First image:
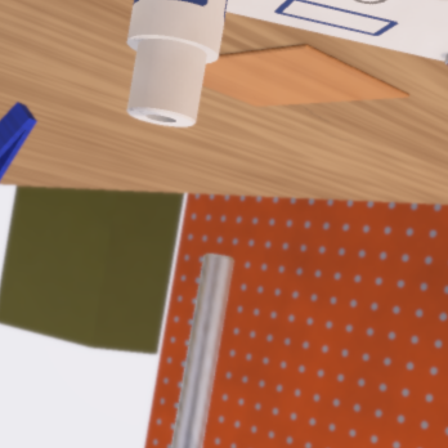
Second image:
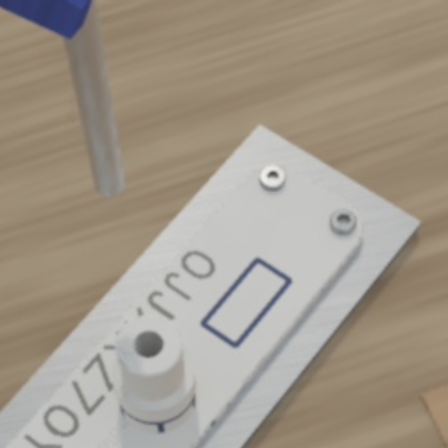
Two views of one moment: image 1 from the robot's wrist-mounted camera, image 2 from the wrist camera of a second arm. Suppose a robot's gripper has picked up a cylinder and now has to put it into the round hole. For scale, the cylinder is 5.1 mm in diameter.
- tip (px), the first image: [219, 255]
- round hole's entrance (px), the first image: [160, 118]
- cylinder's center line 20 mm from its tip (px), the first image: [198, 376]
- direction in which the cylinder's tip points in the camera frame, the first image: [0.17, -0.99, -0.01]
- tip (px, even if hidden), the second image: [109, 185]
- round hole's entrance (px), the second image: [148, 344]
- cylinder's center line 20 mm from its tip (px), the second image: [94, 102]
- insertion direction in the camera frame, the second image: [0.04, 0.35, 0.94]
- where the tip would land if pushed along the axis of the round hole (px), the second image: [123, 258]
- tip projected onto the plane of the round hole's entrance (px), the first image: [243, 117]

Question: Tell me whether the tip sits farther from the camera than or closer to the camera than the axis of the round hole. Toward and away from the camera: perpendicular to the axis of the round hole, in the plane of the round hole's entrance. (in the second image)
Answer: farther

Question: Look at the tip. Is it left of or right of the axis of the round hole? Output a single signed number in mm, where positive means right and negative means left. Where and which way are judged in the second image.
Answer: -2

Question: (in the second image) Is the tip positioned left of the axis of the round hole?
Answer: yes

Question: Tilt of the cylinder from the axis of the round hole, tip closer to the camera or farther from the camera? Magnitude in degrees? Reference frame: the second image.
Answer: 0°

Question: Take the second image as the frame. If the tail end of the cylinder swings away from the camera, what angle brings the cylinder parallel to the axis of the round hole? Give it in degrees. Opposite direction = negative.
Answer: 0

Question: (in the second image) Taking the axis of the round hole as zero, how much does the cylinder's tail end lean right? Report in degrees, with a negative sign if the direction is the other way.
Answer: 0

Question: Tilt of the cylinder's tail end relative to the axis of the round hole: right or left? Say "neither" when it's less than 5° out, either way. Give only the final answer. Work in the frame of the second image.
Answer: neither

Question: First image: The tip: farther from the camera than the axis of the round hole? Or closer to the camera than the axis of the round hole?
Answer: closer
